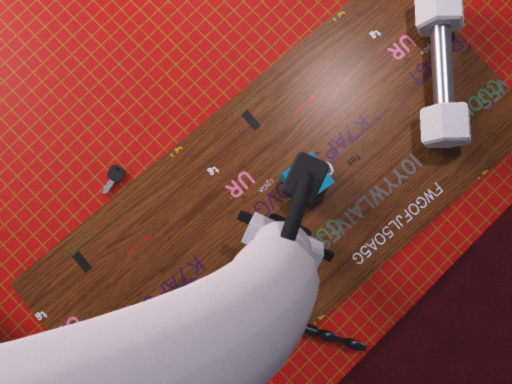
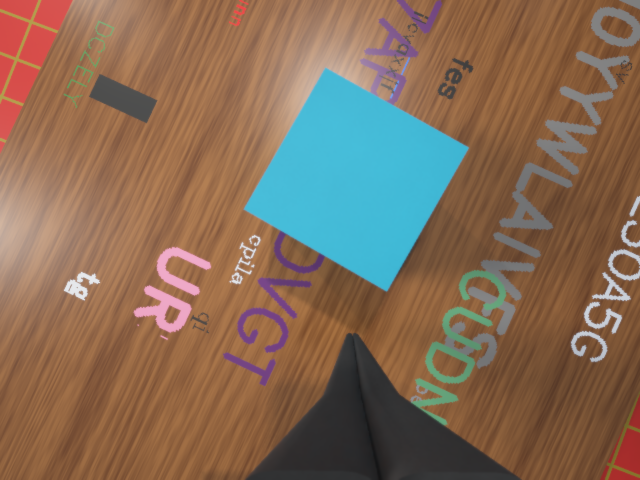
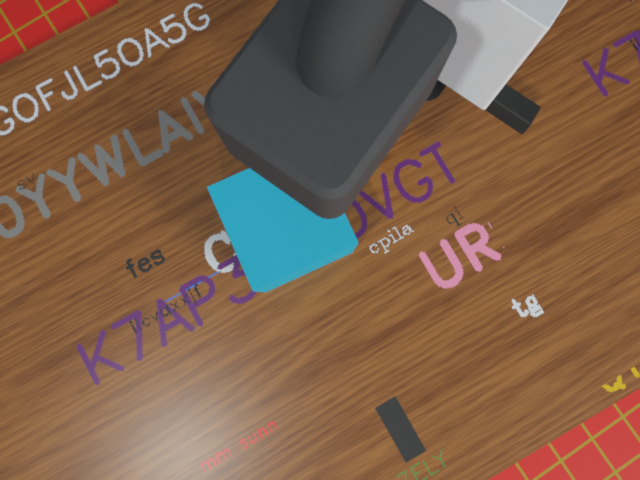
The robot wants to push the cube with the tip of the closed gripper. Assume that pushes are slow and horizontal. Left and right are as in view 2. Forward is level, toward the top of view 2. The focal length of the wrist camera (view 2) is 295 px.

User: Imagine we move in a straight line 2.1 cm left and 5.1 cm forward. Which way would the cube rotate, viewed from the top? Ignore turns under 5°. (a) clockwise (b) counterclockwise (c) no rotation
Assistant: a
